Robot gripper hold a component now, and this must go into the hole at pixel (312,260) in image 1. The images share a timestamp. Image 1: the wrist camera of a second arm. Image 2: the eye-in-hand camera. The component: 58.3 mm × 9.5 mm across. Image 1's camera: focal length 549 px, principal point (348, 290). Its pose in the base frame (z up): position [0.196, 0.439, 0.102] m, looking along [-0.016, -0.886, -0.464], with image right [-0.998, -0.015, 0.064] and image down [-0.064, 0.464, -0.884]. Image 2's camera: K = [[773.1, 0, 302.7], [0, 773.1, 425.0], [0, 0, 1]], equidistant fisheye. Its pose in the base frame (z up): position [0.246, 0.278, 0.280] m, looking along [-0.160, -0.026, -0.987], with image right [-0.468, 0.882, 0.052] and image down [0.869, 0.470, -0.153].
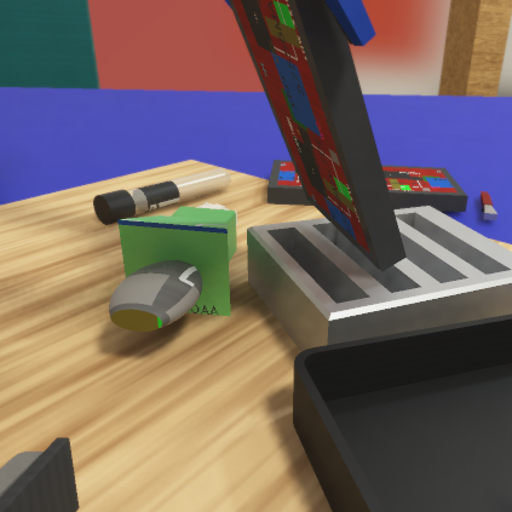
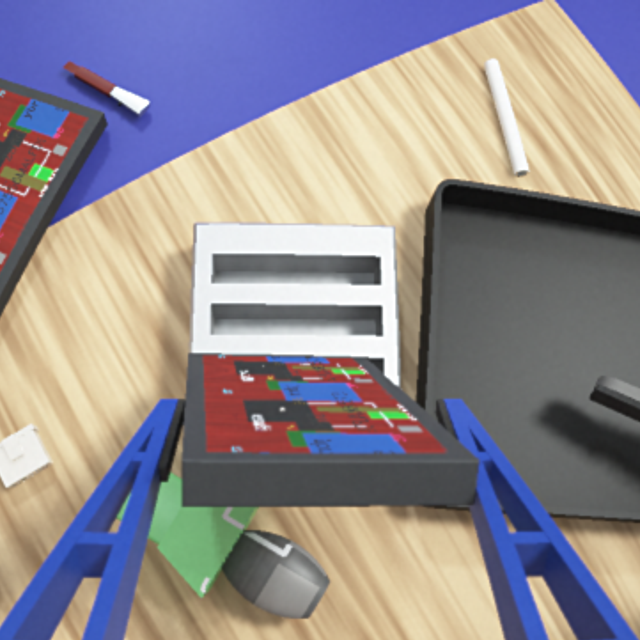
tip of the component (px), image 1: (352, 226)
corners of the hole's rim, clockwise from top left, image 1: (266, 230), (294, 227), (370, 297), (336, 303)
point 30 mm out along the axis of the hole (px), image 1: (315, 173)
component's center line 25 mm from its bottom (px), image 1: (331, 166)
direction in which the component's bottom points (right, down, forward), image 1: [0.27, 0.70, 0.66]
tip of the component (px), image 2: (276, 368)
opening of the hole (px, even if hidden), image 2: (297, 426)
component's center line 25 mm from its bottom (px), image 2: (284, 384)
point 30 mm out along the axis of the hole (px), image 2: (301, 411)
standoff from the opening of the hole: 7.4 mm
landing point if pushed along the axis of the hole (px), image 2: (276, 373)
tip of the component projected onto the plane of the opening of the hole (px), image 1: (350, 245)

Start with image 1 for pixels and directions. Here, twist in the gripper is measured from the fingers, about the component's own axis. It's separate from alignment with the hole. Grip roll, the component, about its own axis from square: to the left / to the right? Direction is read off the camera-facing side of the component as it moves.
left

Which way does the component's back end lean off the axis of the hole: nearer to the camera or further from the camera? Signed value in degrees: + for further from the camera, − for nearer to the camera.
-16.1

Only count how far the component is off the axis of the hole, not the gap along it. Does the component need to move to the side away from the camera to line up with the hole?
No

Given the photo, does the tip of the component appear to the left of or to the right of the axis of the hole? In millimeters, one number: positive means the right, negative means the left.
13.1

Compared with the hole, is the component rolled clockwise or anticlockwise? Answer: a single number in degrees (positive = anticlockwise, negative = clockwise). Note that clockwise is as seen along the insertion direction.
-0.6

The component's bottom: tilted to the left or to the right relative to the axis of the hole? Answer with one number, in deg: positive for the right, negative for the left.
19.2
